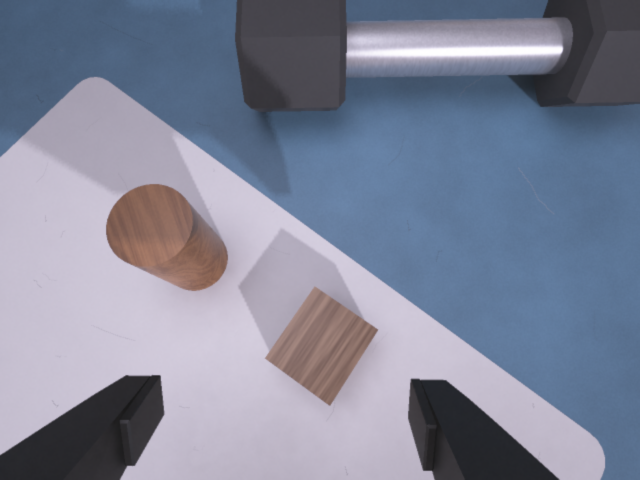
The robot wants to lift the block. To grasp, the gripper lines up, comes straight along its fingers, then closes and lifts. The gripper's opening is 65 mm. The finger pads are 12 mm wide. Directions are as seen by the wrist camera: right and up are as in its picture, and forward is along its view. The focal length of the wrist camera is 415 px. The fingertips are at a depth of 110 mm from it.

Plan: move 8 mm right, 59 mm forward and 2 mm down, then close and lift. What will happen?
It's held firmly, and lifts cleanly.

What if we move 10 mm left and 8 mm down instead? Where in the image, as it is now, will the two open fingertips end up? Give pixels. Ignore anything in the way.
(125, 423) and (370, 426)
